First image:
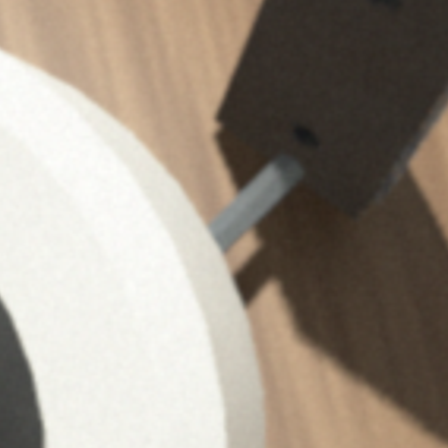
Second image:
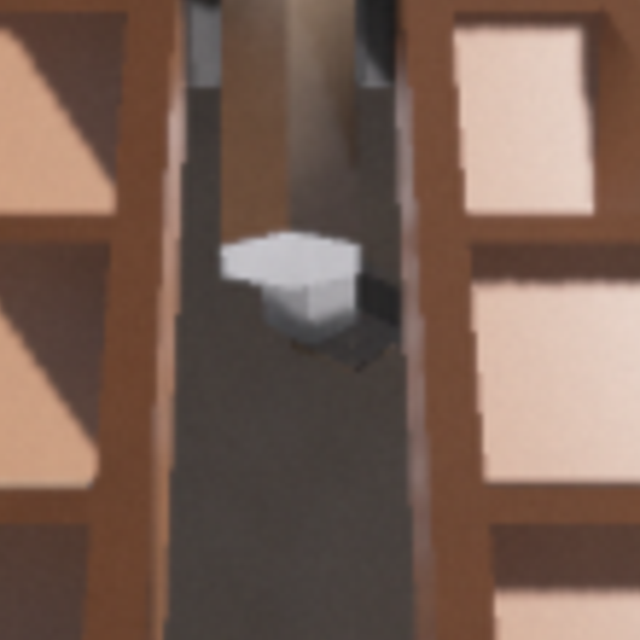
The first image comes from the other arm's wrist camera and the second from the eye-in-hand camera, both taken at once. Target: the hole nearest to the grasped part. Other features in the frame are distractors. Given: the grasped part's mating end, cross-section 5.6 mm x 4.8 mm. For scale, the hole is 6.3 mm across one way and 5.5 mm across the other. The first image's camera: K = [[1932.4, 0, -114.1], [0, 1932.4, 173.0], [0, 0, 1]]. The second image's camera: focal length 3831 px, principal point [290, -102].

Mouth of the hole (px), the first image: [305, 137]
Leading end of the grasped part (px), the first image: [292, 165]
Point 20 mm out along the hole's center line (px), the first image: [234, 226]
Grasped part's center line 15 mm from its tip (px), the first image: [232, 223]
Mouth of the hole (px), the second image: [349, 313]
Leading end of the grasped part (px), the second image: [310, 299]
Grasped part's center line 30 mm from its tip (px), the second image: [300, 69]
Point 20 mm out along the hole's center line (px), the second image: [304, 134]
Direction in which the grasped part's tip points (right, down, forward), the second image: [0.02, 0.45, 0.90]
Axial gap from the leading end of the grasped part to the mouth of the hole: 6.6 mm
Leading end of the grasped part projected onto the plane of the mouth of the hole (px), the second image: [325, 354]
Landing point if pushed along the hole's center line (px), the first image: [315, 136]
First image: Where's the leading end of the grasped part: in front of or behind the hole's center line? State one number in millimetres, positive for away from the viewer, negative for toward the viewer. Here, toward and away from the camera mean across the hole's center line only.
-2.5
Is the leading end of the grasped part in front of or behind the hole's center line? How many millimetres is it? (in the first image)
In front, 2.5 mm
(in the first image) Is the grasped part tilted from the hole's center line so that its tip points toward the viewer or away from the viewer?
Away
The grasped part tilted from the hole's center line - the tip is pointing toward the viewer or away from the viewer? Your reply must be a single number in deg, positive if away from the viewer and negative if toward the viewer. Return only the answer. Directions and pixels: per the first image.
6
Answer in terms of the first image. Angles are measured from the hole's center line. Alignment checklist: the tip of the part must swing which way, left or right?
left
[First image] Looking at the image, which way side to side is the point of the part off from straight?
Right
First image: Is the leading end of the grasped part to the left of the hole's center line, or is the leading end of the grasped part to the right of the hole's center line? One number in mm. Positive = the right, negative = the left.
1.2
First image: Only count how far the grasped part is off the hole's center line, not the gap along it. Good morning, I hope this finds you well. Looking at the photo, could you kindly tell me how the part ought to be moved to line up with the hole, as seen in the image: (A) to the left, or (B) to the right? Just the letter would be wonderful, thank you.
A
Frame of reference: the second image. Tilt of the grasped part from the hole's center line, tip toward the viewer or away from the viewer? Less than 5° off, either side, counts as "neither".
Away
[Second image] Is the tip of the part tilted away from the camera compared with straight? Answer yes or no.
yes
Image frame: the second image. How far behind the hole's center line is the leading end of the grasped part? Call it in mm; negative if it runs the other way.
-2.1
